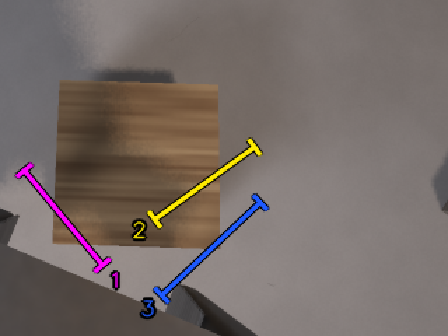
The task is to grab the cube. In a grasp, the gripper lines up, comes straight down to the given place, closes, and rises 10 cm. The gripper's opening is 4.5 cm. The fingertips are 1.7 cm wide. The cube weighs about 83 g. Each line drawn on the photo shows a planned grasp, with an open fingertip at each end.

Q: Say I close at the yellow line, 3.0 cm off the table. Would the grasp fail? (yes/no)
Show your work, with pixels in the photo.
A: Open fingertips: (154, 219) and (254, 147)
Way in: a finger hits the cube at (178, 247).
Answer: yes
